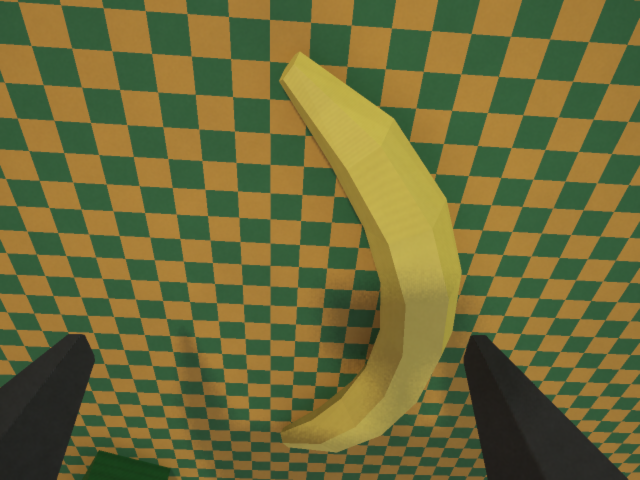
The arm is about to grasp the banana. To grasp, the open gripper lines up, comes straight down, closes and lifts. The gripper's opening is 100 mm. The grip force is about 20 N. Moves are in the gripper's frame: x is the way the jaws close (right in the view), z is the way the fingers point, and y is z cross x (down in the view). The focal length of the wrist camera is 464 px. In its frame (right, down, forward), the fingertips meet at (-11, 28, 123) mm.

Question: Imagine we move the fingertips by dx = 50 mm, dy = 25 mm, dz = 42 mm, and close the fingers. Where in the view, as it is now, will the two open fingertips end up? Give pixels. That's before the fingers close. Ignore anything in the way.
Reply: (290, 299) and (559, 300)

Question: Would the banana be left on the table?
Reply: No.

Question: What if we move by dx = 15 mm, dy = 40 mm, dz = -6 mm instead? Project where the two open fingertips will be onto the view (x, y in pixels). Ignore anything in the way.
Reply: (170, 443) and (493, 444)

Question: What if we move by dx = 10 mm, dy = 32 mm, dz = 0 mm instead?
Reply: (155, 413) and (479, 414)

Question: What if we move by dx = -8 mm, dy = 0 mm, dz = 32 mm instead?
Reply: (104, 265) and (417, 267)

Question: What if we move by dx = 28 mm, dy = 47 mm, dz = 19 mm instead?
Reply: (226, 388) and (504, 389)

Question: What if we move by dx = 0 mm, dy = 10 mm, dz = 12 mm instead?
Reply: (114, 335) and (450, 336)

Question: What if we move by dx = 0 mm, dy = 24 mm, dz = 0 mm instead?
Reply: (114, 398) and (450, 398)
